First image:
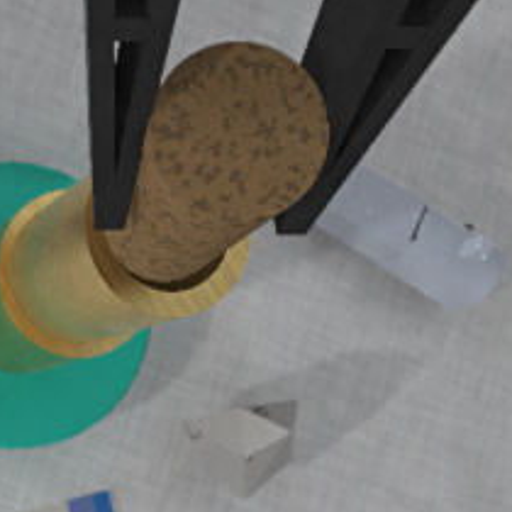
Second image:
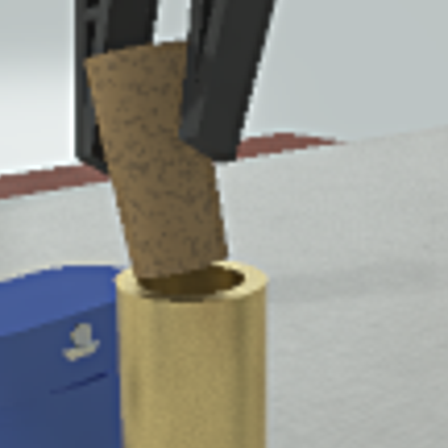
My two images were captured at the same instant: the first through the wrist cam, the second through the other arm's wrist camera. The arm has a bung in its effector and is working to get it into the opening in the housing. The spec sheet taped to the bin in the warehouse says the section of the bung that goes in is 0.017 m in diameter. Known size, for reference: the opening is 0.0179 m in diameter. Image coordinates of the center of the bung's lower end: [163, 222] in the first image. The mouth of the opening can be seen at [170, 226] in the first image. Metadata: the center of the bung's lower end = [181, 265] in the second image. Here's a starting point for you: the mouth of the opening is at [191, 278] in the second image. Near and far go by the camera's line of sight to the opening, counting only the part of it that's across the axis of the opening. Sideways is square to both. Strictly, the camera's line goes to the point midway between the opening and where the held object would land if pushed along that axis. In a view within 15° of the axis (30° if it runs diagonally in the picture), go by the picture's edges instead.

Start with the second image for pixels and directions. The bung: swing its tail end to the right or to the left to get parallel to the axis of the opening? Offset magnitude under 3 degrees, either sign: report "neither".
right
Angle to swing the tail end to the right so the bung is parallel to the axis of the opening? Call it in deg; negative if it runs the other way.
+10
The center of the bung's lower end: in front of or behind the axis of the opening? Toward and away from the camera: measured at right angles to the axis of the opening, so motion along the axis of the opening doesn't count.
behind
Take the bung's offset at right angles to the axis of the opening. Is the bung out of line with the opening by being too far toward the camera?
No
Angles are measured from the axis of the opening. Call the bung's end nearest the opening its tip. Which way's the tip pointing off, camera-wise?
Toward the camera.
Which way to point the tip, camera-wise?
Away from the camera.
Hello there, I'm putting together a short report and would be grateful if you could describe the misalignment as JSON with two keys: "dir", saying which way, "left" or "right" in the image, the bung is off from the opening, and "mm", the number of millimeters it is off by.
{"dir": "left", "mm": 1.5}
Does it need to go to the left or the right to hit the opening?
right
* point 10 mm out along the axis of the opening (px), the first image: [204, 209]
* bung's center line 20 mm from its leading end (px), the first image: [200, 177]
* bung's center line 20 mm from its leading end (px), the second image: [157, 144]
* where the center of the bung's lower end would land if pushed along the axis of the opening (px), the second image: [181, 277]
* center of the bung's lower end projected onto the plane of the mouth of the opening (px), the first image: [157, 225]
